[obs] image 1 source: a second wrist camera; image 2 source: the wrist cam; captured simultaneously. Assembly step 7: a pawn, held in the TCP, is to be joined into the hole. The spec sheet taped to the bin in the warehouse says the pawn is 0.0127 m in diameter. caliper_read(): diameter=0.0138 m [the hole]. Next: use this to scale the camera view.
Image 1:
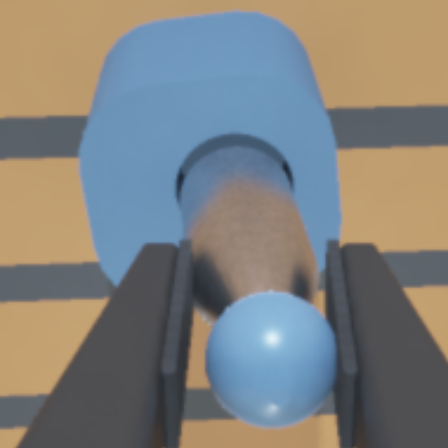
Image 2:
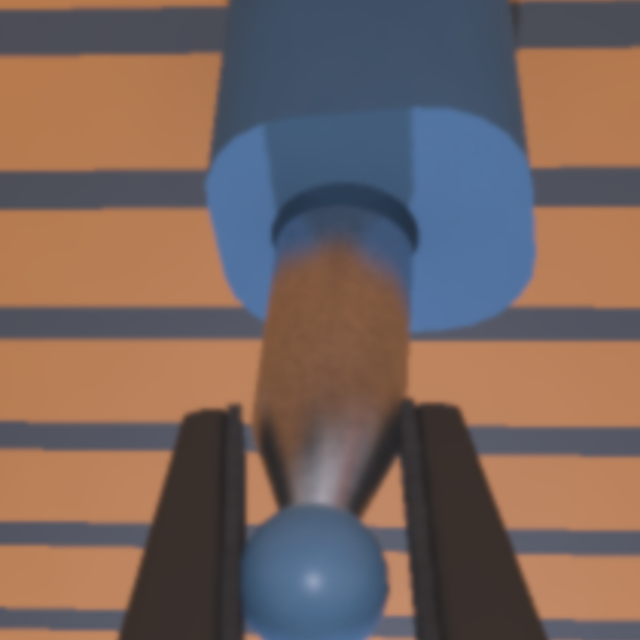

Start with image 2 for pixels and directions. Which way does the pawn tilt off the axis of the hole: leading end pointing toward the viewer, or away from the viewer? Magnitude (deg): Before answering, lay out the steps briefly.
If it were straight, the pawn would be seen about 45° from end-on
It's seen about 46° from end-on
Its tail end leans 46 - 45 = 1° away from the viewer, so its leading end points toward the viewer
Answer: toward, 1°
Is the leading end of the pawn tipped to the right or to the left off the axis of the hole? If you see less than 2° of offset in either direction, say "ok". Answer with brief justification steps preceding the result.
Leading end at (344, 251)
30 mm back along its center line: (317, 533)
If it were straight, that would be at (339, 531)
The difference has a component of 21.9 px to the left
At about 13.04 px/mm, that's 21.9 / 13.04 = 1.7 mm
Its tail end leans asin(1.7 / 30) = 3° that way, so its leading end points to the right
Answer: right
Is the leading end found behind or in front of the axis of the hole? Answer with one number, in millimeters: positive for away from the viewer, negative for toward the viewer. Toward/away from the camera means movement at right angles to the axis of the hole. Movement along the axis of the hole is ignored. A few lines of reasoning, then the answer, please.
Image 2: leading end at (344, 251), hole at (344, 237)
Image 1: leading end at (235, 196), hole at (234, 188)
Let g be the gap along the axis, d the offset away from image 2's camera, and s the offset to the right in image 2
s ≈ 0.0 mm
In image 2 it looks 1.3 mm out along the axis: 0.71 g + 0.71 d = 1.3
In image 1 it looks 0.9 mm out along the axis: 0.41 g - 0.91 d - 0.08 s = 0.9
Solving: g = 1.9 mm, d = -0.1 mm
Answer: -0.1
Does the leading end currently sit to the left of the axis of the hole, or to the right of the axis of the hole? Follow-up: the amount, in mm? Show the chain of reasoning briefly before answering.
Leading end at (344, 251), hole at (344, 237)
Gap along the axis ≈ 2.0 mm
Pushed straight in, it lands at (344, 236)
Its miss has a component of 0.1 px to the left
Scale that way ≈ 10.74 px/mm
Offset = 0.1 / 10.74 = 0.0 mm
Answer: 0.0 mm
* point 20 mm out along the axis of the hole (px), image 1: (241, 272)
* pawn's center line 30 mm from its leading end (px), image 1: (266, 333)
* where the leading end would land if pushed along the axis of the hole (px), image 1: (234, 189)
